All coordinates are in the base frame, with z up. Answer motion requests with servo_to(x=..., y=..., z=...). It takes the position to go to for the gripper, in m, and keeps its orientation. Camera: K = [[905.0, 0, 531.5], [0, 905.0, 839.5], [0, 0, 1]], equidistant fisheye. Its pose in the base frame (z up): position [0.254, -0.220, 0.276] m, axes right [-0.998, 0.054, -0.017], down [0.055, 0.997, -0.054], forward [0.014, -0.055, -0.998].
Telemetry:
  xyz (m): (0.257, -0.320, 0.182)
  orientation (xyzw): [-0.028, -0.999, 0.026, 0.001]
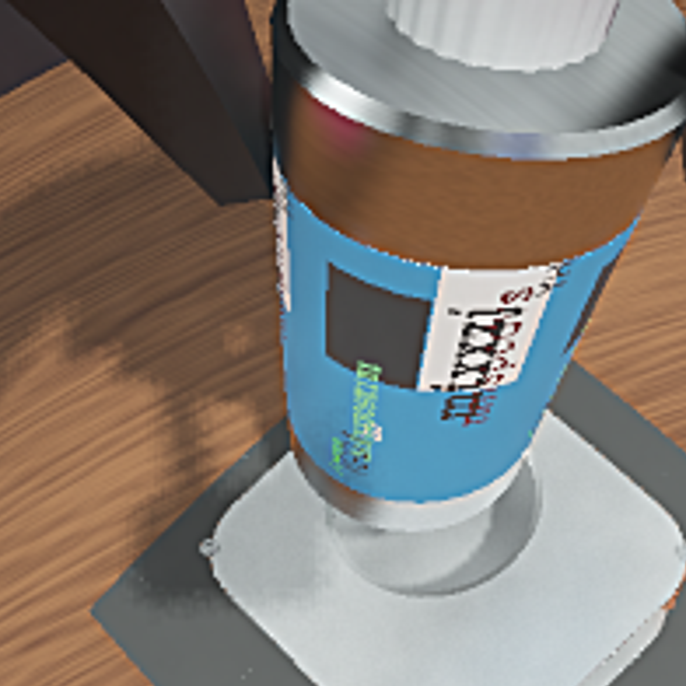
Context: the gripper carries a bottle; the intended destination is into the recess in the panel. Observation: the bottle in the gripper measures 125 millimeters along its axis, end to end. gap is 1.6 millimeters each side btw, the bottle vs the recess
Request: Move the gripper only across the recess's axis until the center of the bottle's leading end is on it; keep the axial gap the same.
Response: servo_to(x=0.257, y=-0.325, z=0.182)

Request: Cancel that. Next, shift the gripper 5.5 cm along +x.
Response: servo_to(x=0.312, y=-0.320, z=0.182)
